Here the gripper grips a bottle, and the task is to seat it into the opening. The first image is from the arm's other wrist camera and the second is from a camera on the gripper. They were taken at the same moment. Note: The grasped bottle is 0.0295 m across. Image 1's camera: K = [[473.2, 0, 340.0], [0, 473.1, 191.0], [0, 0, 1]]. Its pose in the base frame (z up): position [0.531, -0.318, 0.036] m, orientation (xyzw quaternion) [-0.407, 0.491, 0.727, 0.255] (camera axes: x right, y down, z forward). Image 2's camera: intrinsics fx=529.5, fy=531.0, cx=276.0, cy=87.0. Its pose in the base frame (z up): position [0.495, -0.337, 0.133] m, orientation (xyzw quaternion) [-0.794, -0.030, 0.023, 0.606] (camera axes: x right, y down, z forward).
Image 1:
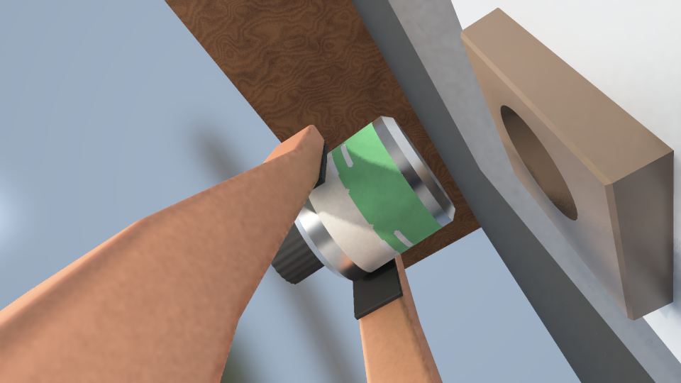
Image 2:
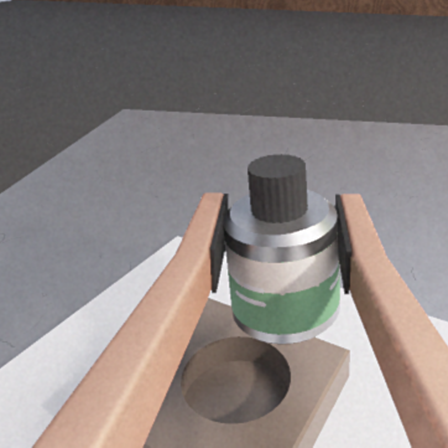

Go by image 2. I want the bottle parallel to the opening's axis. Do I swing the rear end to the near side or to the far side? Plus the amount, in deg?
0 degrees
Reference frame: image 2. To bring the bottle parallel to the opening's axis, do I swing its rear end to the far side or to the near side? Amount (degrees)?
0 degrees
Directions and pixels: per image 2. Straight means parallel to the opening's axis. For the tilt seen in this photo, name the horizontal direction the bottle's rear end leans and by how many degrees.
Left, 4°
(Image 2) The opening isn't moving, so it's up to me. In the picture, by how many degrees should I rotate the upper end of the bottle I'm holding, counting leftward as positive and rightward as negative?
-4°
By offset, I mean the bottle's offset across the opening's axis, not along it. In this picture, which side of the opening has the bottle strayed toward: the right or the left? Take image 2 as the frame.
It has strayed toward the right.
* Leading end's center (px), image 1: x=424, y=162
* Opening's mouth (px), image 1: x=536, y=162
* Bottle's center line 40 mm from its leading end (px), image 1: x=289, y=253
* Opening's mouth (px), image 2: x=236, y=375
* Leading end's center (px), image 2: x=286, y=310
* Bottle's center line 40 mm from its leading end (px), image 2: x=277, y=174
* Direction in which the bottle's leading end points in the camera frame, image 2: [0.06, 0.96, 0.26]
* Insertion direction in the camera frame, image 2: [0.00, 0.96, 0.26]
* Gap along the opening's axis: 22.1 mm
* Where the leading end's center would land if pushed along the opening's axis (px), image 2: x=286, y=377
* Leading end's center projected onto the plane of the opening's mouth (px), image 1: x=510, y=111
